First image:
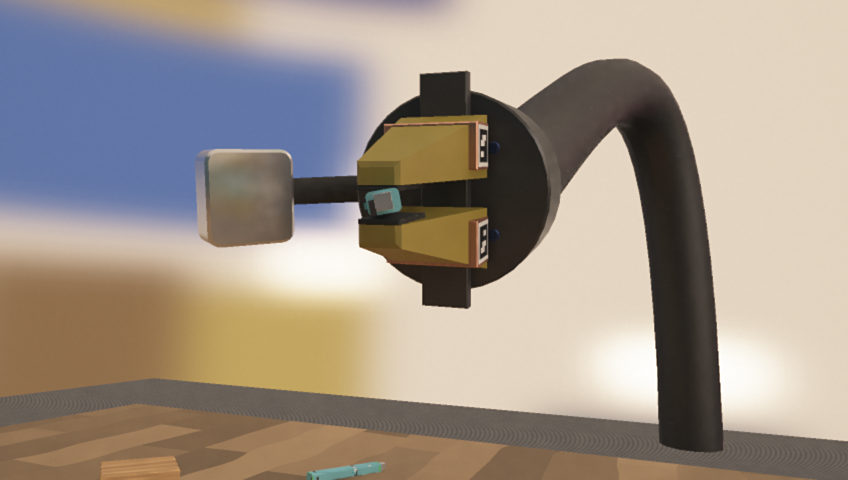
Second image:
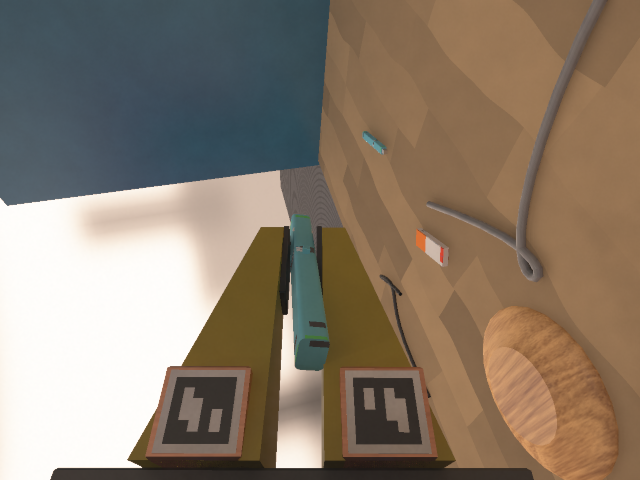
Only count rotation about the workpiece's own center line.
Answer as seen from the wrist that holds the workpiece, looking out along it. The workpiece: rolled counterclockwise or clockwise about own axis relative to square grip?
Clockwise
